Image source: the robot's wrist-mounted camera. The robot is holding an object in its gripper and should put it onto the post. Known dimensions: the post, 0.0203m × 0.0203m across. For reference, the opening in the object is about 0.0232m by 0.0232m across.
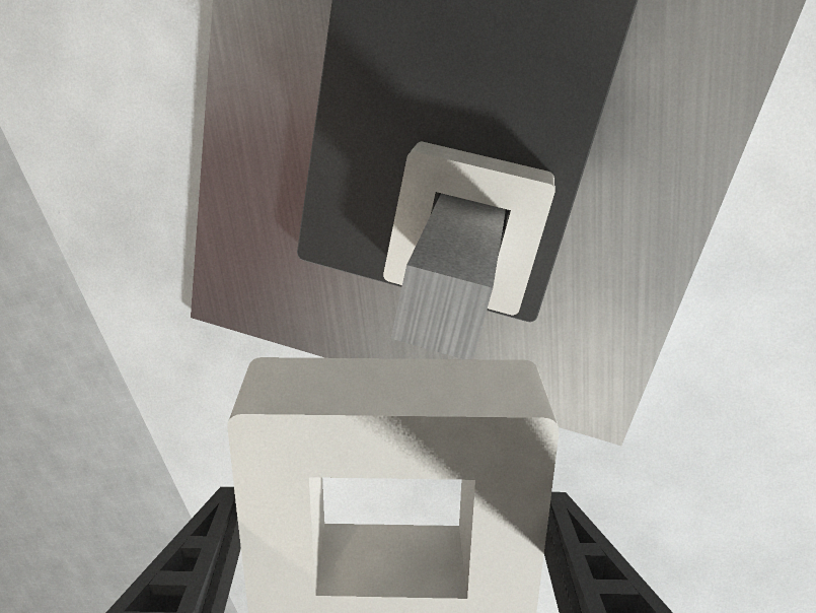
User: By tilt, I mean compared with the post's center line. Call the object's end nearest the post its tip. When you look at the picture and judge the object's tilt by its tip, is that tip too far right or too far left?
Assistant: The tip is too far left.
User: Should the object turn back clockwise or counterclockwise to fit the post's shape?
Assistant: clockwise
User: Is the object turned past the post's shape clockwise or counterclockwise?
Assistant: counterclockwise
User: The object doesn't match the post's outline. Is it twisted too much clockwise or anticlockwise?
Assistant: anticlockwise
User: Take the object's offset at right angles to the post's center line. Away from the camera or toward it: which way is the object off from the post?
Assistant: away
